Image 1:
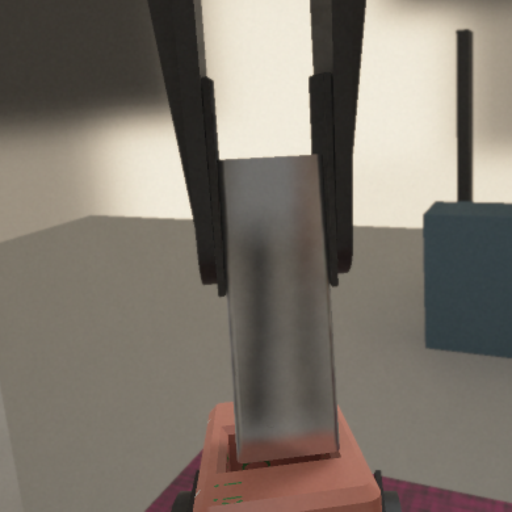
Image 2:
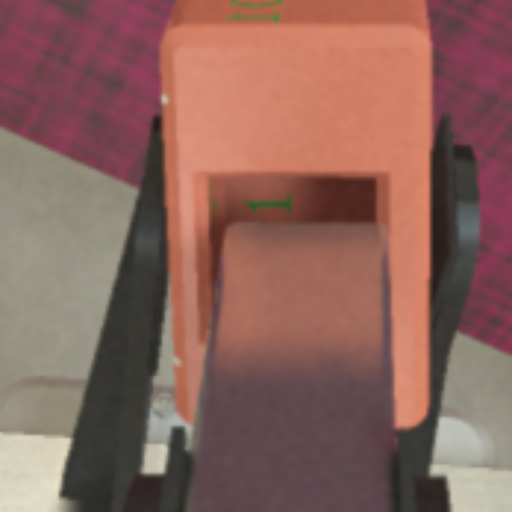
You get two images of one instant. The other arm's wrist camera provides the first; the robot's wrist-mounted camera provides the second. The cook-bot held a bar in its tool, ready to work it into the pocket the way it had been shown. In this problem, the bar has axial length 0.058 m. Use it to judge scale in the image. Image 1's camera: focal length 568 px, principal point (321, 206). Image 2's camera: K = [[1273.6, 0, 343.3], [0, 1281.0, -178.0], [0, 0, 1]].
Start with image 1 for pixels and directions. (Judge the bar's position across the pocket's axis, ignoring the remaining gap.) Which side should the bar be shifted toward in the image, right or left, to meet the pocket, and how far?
Left, 2 mm
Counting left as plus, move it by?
2 mm
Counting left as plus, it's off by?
-2 mm
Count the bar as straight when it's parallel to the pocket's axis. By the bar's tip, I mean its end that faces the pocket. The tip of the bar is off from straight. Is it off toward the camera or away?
away
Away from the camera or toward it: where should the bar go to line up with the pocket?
Away from it
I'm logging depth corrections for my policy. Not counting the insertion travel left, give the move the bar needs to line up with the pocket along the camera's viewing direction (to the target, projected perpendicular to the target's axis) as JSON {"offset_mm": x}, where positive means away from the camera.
{"offset_mm": 3}
